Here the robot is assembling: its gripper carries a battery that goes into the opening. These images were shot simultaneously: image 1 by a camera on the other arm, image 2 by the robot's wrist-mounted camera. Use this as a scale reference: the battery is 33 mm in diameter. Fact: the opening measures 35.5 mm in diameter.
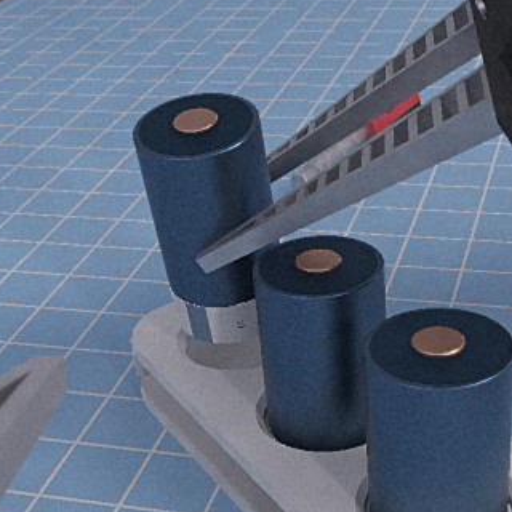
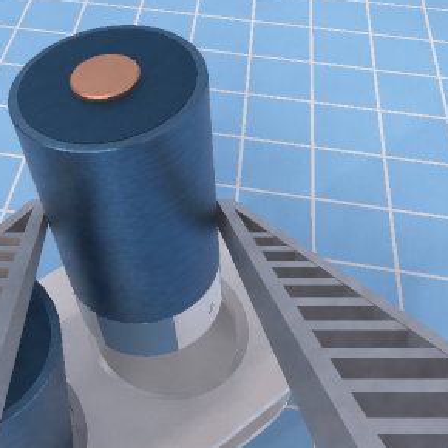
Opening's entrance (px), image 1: [241, 333]
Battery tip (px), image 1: [233, 307]
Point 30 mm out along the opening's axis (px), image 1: [231, 245]
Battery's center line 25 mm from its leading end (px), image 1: [219, 237]
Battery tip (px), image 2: [149, 293]
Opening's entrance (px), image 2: [167, 322]
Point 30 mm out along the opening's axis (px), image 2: [177, 249]
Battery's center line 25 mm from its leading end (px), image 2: [135, 223]
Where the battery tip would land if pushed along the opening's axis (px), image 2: [147, 320]
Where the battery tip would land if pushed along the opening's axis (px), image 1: [237, 342]

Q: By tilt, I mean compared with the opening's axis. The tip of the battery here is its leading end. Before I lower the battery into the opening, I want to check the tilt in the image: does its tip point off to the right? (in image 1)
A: Yes

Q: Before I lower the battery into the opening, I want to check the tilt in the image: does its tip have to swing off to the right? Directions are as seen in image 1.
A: No

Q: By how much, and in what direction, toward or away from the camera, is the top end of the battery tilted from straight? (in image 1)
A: 9° toward the camera

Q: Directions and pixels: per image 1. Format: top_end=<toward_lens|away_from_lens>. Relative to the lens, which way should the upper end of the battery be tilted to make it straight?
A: top_end=away_from_lens

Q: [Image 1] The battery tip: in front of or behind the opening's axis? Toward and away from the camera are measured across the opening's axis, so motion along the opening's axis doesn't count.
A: In front

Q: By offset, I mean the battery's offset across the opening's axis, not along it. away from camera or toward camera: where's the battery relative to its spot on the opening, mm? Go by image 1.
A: toward camera, 4.7 mm

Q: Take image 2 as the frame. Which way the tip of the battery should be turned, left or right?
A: It should be turned to the left.

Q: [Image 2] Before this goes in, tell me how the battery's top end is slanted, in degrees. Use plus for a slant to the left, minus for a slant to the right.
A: +10°
